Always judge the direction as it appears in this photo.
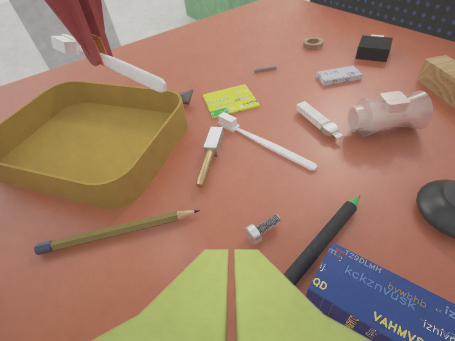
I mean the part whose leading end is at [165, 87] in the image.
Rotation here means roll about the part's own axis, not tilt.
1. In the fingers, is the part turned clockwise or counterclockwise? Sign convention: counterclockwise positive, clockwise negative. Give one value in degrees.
-19
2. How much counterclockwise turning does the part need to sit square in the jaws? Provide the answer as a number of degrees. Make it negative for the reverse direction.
19
